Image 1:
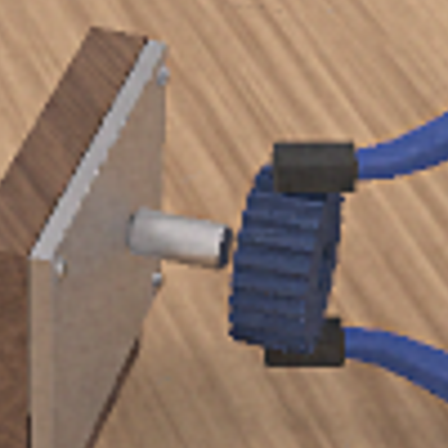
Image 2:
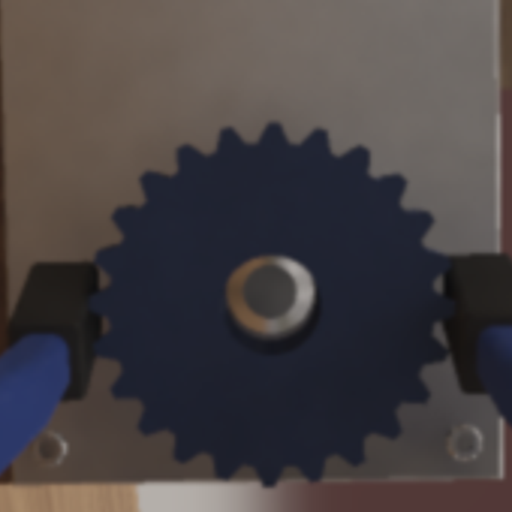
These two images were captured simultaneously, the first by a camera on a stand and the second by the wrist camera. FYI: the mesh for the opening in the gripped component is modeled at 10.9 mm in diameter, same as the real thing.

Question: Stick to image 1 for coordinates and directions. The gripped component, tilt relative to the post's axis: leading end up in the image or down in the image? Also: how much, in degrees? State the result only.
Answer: 1 degree down

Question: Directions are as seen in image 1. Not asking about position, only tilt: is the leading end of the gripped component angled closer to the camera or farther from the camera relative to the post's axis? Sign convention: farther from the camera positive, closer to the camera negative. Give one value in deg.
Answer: 0
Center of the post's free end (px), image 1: (232, 249)
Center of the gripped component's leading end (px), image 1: (250, 252)
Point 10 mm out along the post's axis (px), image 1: (276, 257)
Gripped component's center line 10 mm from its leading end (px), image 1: (294, 260)
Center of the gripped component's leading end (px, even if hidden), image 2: (270, 294)
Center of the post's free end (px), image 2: (270, 291)
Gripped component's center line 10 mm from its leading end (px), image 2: (270, 301)
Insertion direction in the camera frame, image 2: [0.03, -0.06, 1.00]
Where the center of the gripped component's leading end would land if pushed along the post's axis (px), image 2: (270, 292)
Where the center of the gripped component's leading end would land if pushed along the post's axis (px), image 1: (232, 249)

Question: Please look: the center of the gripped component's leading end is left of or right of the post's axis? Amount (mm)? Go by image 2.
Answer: 0 mm
